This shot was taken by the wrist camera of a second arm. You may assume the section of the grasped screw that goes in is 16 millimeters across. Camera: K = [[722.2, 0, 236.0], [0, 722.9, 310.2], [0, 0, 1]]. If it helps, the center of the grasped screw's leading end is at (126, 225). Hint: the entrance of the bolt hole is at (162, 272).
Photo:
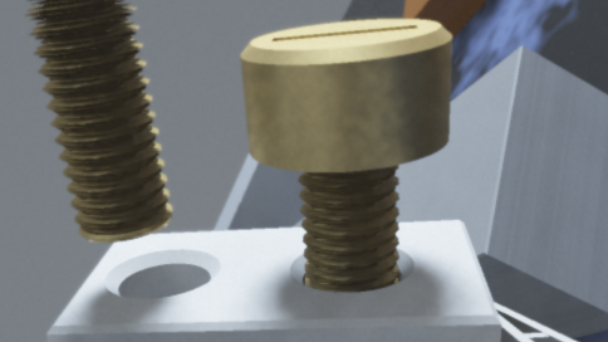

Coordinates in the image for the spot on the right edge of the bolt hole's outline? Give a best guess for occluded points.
(209, 264)

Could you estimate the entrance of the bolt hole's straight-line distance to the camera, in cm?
12.8 cm

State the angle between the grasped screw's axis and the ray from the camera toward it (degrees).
71°

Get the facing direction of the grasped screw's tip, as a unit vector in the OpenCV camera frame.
[0.13, 0.88, 0.46]

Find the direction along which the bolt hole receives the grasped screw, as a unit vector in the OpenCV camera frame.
[0.10, 0.88, 0.46]

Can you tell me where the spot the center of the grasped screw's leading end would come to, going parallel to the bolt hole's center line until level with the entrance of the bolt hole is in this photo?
(137, 284)

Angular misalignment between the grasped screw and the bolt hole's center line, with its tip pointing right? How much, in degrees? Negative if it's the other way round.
+2

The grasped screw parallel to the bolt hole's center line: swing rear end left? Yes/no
no

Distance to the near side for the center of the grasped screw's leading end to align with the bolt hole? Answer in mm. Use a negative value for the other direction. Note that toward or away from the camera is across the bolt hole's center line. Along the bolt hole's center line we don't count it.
-3.4

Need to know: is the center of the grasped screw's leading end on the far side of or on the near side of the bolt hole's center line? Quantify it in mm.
near side, 3.4 mm
